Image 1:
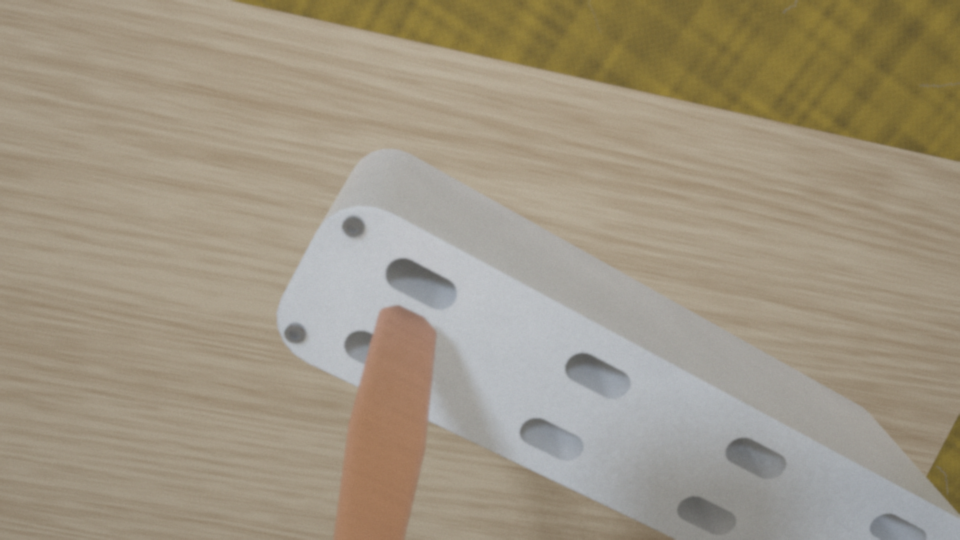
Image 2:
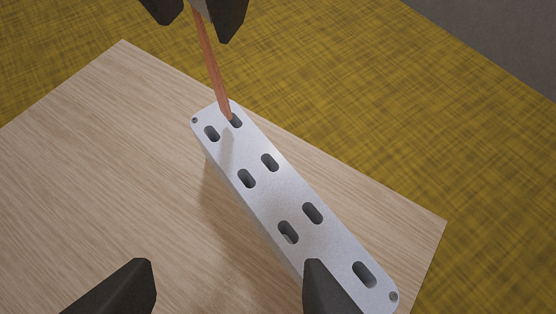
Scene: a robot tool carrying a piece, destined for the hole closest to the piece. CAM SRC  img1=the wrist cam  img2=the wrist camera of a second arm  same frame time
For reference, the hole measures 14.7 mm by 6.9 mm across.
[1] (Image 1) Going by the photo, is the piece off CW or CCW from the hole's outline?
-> It's off 2° CCW.

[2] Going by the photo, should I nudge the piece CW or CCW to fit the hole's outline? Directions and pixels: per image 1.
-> Nudge it 2° CW.

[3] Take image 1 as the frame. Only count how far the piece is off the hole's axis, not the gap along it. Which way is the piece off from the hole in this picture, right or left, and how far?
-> Left, 1.2 mm

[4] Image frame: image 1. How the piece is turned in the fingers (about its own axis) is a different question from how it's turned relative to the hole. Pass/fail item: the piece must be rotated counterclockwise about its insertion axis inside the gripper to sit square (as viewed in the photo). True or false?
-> True

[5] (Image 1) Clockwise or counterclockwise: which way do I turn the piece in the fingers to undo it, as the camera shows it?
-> counterclockwise

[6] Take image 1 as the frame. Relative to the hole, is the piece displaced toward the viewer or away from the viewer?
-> Away from the viewer
